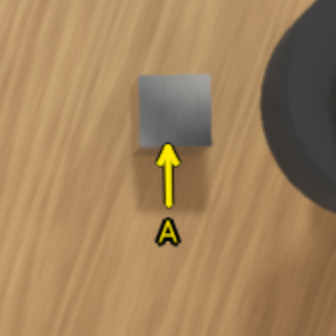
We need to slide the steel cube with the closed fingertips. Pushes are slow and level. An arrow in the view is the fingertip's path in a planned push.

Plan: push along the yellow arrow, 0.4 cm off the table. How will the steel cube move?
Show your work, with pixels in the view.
The push goes from [169, 204] to [167, 147].
In the view, it goes mostly up.
The center of mass is at [170, 116]. Projected to the push's height, it's at [166, 120].
The push's line passes through the center of mass.
Pushing up, through the center of mass, slides it with almost no turn.
Answer: It slides along with almost no turn.
